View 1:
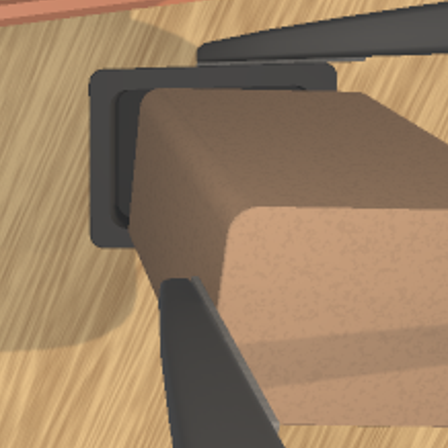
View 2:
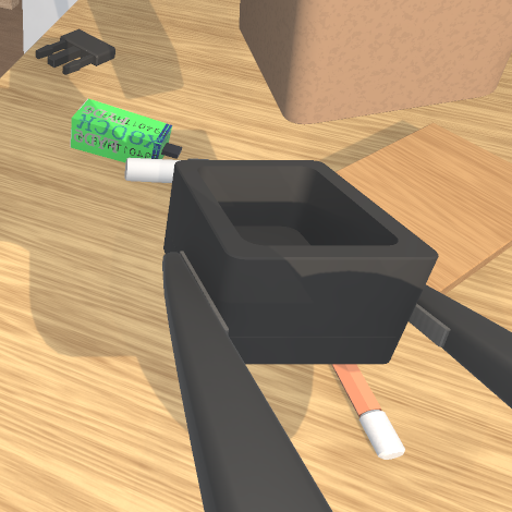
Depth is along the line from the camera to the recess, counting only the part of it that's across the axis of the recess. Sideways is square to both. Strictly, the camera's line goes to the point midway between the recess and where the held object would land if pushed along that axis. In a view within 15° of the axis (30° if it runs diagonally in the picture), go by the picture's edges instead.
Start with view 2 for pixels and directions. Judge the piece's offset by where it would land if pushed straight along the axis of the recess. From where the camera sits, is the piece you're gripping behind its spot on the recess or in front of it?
In front
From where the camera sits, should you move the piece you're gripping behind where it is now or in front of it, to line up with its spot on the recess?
Behind
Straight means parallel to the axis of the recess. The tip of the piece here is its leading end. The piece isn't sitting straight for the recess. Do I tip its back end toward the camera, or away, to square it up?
Away
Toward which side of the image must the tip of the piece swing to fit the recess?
Left
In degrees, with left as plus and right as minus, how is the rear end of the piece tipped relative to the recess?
+5°
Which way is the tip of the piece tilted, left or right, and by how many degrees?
Right, 5 degrees
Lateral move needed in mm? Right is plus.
-4 mm
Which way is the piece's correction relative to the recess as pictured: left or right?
Left
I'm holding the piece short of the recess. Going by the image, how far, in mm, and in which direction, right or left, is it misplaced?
4 mm, right
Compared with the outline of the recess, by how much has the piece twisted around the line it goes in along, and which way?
Clockwise, 4°.
